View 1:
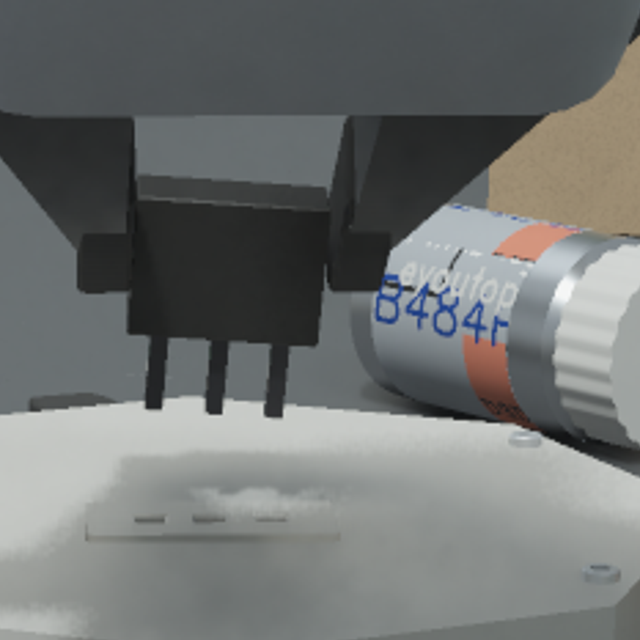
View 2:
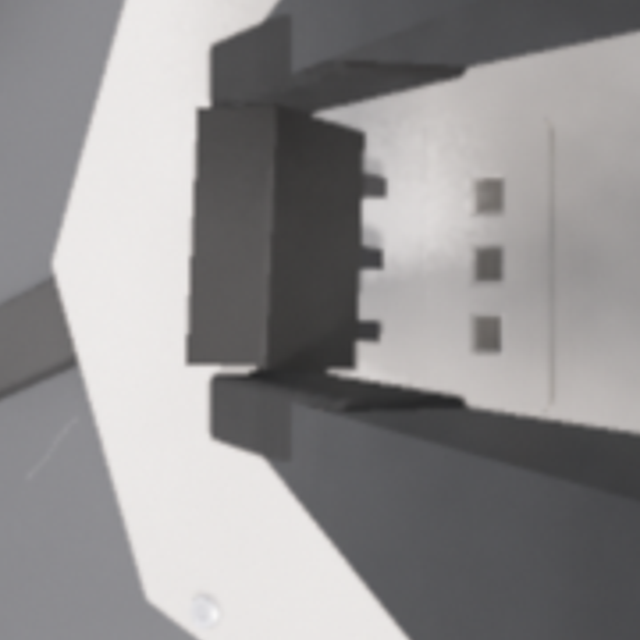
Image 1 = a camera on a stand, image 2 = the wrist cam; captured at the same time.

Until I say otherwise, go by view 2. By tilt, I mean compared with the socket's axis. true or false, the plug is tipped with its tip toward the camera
false

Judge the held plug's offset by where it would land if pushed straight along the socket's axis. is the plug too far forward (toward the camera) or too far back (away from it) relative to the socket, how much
too far back, 7 mm

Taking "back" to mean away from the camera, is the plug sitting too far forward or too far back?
too far back

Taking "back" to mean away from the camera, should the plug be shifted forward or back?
forward

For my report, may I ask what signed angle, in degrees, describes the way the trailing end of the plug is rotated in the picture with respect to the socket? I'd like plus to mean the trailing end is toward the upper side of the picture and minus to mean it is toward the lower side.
+4°
